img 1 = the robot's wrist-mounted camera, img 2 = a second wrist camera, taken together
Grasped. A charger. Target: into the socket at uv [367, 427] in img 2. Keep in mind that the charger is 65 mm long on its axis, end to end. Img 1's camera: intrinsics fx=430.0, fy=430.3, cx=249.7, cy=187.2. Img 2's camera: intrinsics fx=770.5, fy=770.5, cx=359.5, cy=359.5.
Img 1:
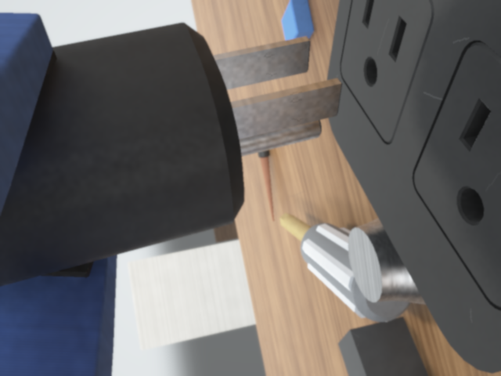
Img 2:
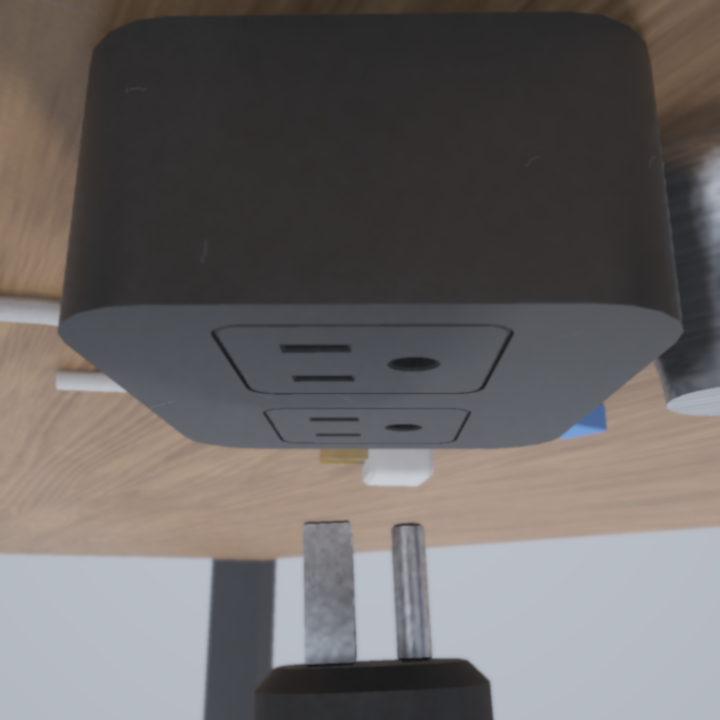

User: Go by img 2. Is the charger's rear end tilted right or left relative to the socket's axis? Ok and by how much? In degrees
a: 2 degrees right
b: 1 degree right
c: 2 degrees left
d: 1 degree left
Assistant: a
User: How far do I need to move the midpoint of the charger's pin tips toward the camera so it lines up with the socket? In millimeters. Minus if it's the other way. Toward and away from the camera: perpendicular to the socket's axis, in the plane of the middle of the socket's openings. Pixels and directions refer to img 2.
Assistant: -13.7
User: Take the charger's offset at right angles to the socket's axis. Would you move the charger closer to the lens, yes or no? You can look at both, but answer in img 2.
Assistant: No
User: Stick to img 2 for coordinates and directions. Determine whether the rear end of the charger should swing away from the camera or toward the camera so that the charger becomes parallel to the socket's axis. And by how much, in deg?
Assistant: away, 3 degrees
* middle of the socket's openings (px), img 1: [376, 46]
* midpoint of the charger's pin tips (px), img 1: [320, 99]
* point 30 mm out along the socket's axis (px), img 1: [231, 66]
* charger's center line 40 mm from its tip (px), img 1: [89, 152]
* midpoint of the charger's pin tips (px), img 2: [365, 526]
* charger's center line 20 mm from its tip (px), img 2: [371, 679]
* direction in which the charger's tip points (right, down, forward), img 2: [-0.04, -0.94, 0.34]
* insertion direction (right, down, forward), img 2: [0.00, -0.96, 0.28]
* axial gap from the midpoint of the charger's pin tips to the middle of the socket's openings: 16.9 mm
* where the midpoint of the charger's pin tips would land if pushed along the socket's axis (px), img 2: [365, 409]
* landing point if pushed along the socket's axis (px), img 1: [408, 85]
